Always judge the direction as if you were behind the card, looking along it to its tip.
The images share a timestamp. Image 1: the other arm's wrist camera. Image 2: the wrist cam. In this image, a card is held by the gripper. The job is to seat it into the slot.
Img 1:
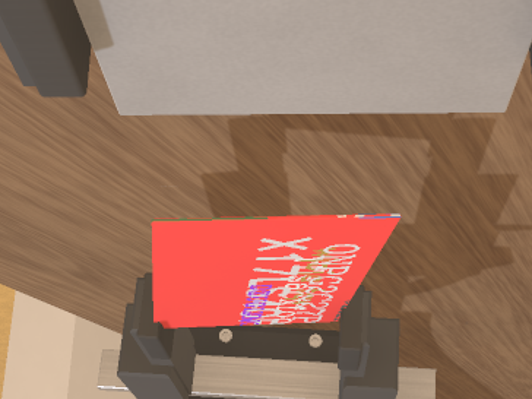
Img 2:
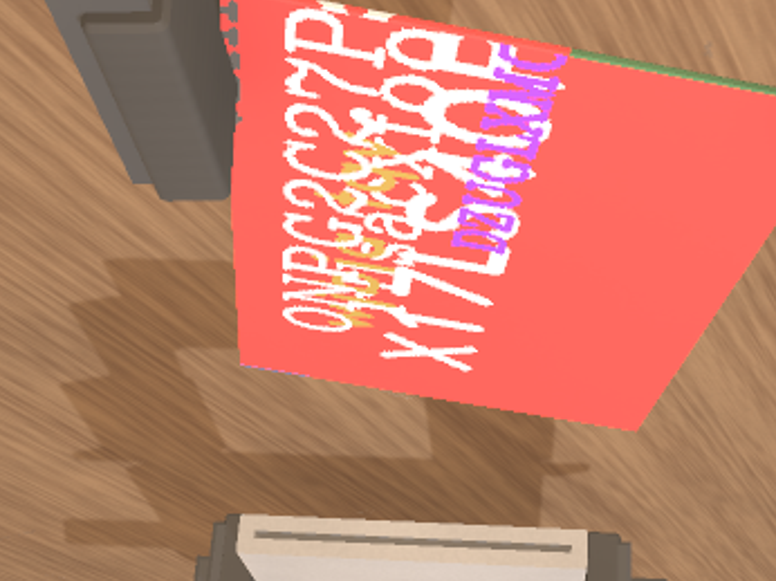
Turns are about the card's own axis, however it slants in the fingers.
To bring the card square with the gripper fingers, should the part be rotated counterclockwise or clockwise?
Counterclockwise
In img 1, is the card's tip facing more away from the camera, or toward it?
Toward
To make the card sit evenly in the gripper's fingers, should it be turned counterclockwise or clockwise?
Counterclockwise
